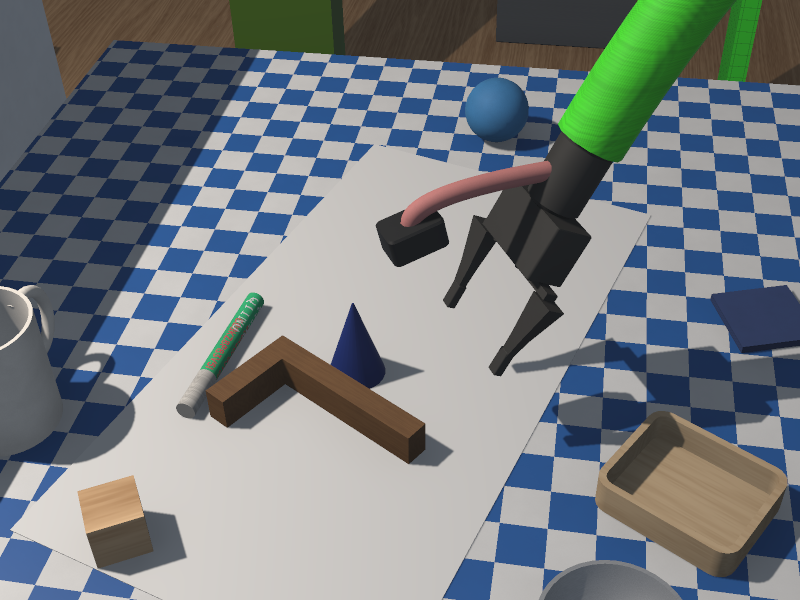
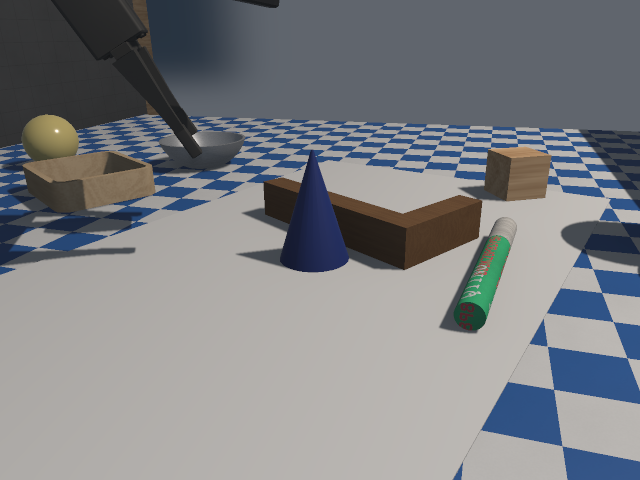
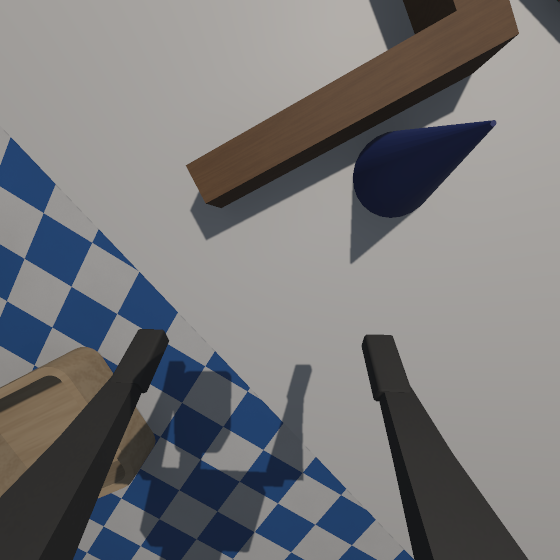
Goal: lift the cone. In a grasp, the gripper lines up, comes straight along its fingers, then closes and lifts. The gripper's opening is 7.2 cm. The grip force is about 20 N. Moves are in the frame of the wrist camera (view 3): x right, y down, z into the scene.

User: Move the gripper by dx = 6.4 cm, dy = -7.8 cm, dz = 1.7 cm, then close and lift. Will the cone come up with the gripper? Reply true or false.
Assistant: true

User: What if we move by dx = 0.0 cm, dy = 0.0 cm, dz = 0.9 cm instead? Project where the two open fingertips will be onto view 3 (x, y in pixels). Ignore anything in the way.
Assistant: (176, 330) and (355, 334)

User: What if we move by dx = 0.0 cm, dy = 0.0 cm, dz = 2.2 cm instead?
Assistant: (188, 325) and (346, 328)

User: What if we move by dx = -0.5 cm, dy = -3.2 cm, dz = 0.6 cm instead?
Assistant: (162, 252) and (345, 254)

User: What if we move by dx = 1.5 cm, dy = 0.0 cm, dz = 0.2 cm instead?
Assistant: (209, 334) and (402, 339)

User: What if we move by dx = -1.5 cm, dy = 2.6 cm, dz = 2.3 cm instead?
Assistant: (157, 380) and (312, 385)

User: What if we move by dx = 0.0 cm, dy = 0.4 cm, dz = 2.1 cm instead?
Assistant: (187, 334) and (347, 338)

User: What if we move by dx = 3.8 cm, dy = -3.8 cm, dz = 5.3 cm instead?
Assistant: (273, 249) and (399, 250)

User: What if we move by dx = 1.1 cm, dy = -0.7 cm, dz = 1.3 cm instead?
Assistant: (206, 313) and (378, 316)
